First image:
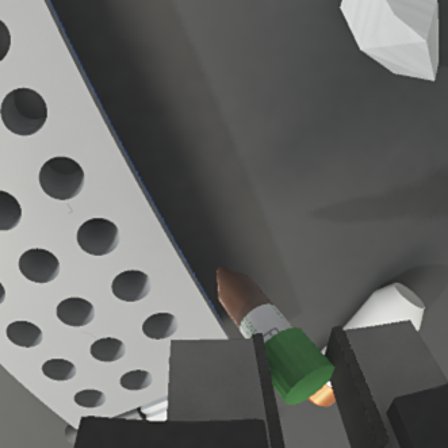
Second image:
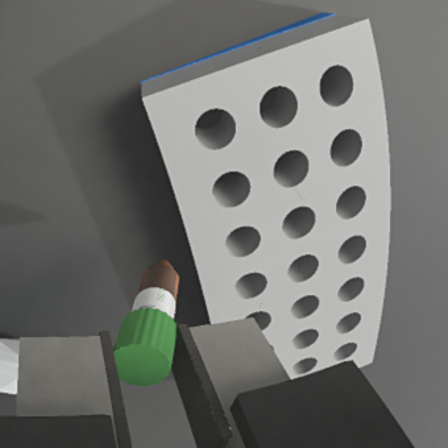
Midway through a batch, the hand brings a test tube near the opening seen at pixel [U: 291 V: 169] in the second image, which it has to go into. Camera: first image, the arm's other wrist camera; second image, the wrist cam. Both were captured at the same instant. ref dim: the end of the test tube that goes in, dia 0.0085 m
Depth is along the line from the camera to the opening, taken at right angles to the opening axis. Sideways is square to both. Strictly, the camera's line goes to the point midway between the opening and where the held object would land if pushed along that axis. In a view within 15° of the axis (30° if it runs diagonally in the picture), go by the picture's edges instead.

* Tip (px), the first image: (220, 269)
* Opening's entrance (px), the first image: (108, 350)
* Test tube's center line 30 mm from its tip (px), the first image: (291, 362)
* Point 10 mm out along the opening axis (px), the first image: (111, 377)
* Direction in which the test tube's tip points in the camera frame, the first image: [-0.38, -0.33, 0.86]
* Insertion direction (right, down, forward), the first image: [-0.25, -0.25, 0.94]
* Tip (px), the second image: (163, 262)
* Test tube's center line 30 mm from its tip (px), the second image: (145, 343)
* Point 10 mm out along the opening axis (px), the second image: (306, 187)
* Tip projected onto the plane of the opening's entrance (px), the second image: (163, 251)
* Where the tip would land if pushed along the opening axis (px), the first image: (214, 259)

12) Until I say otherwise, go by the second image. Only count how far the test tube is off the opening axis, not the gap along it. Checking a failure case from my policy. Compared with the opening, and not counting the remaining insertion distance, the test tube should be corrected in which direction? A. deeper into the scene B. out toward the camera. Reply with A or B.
B

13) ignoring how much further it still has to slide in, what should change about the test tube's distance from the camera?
make it closer

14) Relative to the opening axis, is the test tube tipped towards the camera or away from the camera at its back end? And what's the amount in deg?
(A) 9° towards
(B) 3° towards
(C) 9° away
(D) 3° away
A

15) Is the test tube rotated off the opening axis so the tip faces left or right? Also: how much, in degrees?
Right, 4°

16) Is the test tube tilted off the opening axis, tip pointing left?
No

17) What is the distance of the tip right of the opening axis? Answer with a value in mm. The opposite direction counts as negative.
-37

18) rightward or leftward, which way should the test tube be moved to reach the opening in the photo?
rightward
